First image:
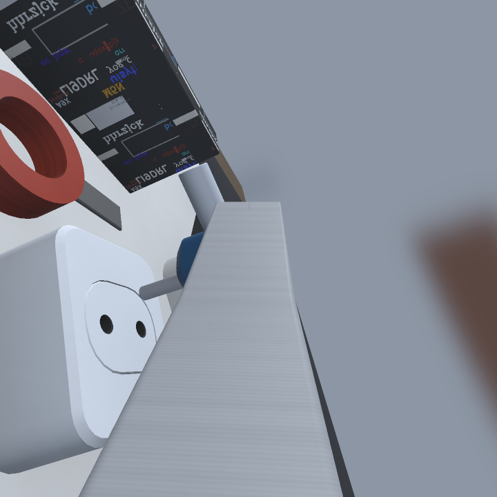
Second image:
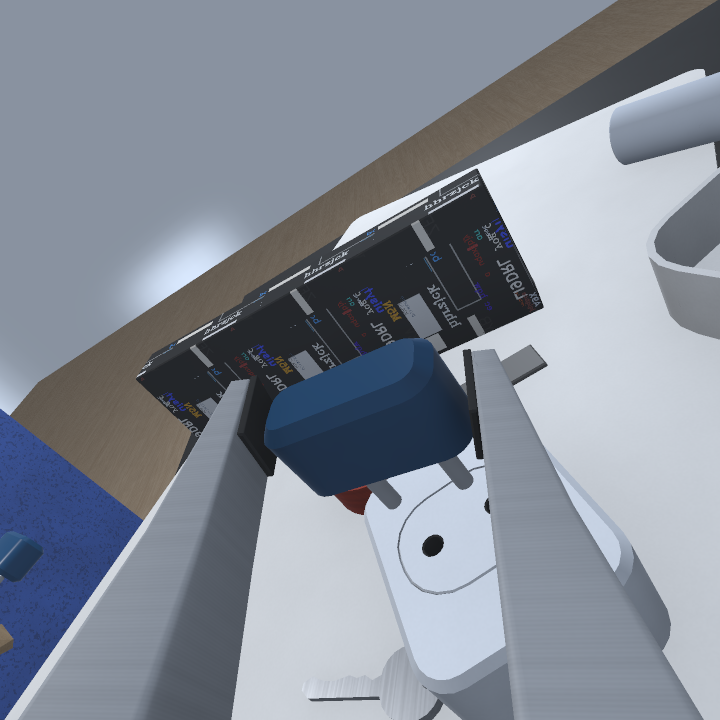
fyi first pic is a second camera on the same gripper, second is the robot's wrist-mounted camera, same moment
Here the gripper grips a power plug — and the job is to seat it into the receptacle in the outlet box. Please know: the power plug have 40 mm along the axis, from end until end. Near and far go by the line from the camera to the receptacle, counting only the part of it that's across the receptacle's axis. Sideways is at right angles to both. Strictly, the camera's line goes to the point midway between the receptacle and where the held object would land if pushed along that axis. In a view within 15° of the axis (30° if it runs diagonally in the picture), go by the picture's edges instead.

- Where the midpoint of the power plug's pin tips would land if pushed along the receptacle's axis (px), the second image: [456, 526]
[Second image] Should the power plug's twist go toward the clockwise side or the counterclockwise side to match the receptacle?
counterclockwise
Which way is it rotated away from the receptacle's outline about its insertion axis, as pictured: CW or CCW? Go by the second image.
CW
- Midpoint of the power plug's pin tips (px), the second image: [429, 493]
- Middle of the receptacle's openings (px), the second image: [464, 524]
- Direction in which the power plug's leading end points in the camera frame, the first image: [-0.93, 0.31, 0.22]
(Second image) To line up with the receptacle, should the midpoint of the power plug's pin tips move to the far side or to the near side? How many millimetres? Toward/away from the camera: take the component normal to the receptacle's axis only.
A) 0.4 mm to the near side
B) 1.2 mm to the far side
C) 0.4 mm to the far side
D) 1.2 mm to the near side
D
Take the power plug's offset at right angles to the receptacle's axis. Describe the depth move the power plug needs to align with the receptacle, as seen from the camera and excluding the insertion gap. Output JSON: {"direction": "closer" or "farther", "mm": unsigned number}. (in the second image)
{"direction": "closer", "mm": 1.2}
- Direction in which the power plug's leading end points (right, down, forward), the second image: [0.54, 0.67, 0.51]
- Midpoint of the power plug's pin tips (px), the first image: [159, 309]
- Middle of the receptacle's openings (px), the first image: [125, 326]
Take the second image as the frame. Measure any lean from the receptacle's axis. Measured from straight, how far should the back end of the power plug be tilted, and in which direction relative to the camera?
3°, away from the camera
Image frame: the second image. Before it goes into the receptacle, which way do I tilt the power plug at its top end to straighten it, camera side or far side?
Far side
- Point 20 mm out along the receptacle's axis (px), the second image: [425, 476]
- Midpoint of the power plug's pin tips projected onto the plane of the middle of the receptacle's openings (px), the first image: [121, 323]
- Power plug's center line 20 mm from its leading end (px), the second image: [386, 443]
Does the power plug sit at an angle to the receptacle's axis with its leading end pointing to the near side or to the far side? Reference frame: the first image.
Far side
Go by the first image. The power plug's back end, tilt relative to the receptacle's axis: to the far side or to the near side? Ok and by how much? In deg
2 degrees to the near side
